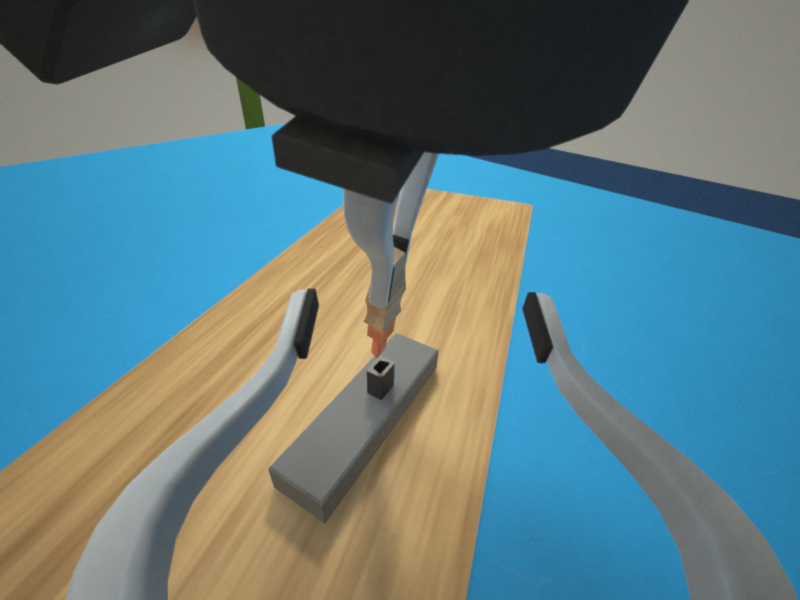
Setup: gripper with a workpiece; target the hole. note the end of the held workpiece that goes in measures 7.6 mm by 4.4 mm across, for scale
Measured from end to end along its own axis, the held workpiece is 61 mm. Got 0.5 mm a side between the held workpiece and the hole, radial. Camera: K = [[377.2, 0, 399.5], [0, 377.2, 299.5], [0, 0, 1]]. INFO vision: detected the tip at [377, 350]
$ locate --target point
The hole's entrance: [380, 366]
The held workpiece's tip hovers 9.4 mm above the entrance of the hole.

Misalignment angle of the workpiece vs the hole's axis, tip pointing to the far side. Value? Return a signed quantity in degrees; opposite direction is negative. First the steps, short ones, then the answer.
If it were straight, the workpiece would be seen about 47° from end-on
It's seen about 31° from end-on
Its back end leans 47 - 31 = 16° to the near side, so its tip points to the far side
Answer: +16
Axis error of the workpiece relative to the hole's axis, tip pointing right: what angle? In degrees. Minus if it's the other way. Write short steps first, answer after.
Tip at [377, 350]
30 mm back along its center line: [383, 311]
If it were straight, that would be at [377, 297]
The difference has a component of 5.8 px right
At about 2.47 px/mm, that's 5.8 / 2.47 = 2.3 mm
Its back end leans asin(2.3 / 30) = 4° that way, so its tip points left
Answer: -4
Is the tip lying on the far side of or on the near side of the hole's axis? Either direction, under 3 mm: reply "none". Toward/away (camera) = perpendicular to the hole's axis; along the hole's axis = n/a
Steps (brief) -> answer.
Tip at [377, 350], hole at [380, 366]
Gap along the axis ≈ 9.4 mm
Pushed straight in, it lands at [377, 364]
Its miss has a component of 1.3 px to the far side
Scale that way ≈ 1.53 px/mm
Offset = 1.3 / 1.53 = 0.8 mm
Answer: none
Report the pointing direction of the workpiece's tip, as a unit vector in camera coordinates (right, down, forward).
[-0.12, 0.62, 0.77]
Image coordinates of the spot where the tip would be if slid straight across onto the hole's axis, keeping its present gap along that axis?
[380, 351]
